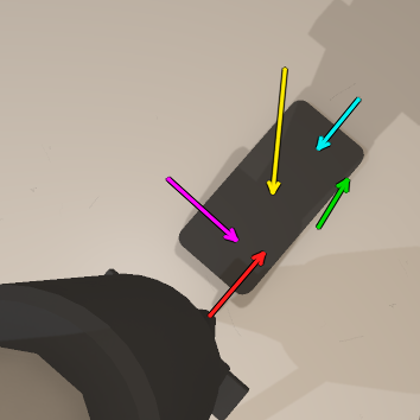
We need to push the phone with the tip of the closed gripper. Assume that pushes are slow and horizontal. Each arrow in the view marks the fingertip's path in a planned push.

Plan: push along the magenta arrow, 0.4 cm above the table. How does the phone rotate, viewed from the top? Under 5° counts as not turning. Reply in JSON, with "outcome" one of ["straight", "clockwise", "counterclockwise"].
{"outcome": "counterclockwise"}
